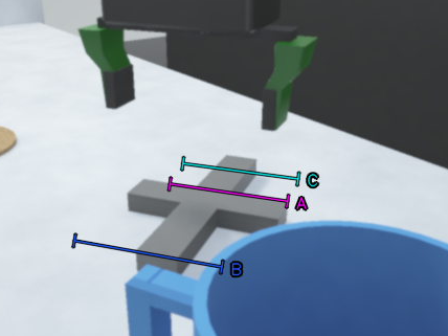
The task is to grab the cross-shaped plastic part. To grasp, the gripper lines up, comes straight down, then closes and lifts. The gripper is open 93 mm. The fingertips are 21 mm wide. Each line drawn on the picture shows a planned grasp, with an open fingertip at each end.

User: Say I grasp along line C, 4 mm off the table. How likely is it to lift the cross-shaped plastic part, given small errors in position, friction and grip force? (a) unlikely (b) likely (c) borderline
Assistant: b
